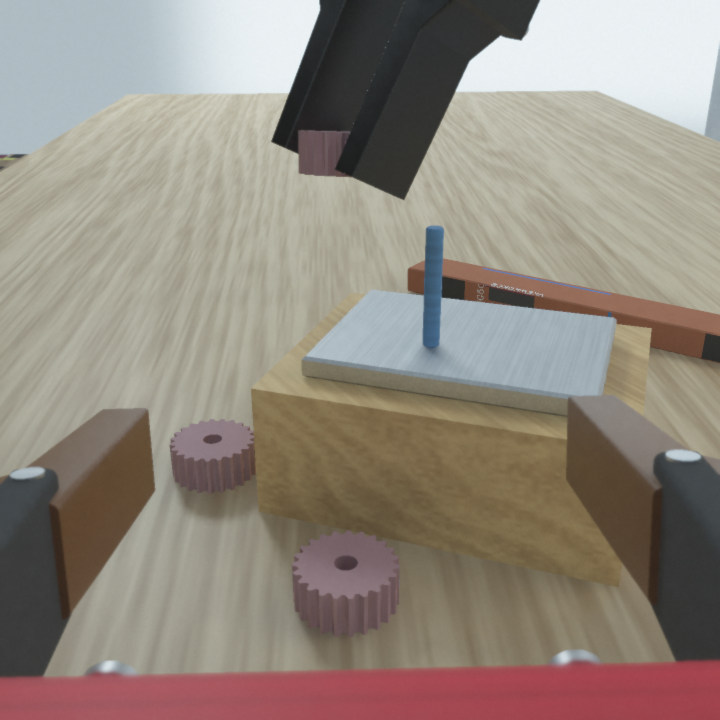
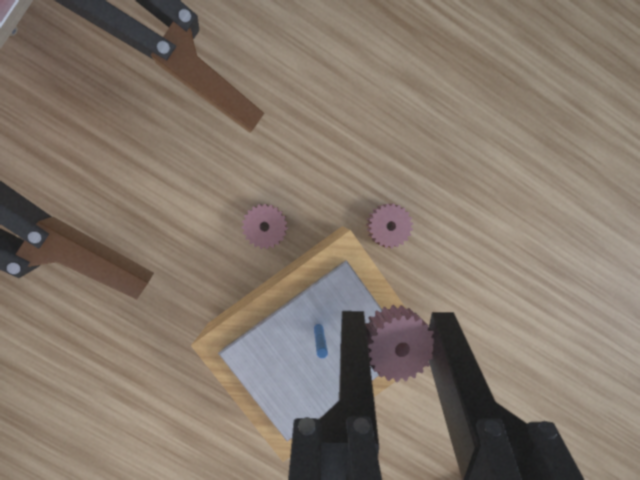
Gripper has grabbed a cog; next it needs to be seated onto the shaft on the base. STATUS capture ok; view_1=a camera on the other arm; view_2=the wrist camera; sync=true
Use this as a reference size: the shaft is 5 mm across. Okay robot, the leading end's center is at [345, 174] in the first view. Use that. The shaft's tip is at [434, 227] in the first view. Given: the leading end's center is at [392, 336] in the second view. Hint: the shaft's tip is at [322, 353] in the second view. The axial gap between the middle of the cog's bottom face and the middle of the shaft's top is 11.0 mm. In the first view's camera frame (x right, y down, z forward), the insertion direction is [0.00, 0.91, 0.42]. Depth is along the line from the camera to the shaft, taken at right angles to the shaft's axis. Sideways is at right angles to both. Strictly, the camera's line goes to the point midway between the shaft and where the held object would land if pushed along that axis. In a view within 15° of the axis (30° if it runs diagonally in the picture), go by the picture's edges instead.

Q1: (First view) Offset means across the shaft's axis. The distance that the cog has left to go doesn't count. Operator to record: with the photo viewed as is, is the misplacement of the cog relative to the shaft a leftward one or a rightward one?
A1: Leftward

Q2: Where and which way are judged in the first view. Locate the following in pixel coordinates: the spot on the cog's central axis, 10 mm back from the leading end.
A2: [346, 137]

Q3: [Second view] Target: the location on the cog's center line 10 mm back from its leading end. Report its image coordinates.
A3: [400, 347]

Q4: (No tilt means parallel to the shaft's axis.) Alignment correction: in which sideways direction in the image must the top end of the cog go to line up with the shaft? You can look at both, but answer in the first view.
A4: Left

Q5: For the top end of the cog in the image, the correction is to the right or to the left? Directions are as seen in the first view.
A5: left

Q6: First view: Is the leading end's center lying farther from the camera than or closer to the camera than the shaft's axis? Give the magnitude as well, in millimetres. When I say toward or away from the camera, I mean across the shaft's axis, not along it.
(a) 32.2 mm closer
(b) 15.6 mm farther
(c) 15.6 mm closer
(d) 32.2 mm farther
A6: b

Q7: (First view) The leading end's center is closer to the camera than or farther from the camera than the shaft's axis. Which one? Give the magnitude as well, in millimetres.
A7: 15.6 mm farther

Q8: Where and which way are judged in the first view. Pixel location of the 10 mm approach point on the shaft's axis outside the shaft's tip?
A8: [436, 190]

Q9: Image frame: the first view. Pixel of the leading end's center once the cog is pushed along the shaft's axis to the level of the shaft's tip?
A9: [345, 212]

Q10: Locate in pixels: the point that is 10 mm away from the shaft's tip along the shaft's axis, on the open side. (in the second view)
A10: [323, 362]

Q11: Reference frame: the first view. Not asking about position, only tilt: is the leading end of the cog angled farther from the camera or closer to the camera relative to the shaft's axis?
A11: Closer

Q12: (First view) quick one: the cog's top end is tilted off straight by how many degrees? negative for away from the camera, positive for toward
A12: -8.8°

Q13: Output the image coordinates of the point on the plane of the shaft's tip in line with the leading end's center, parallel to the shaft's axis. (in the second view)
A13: [386, 327]
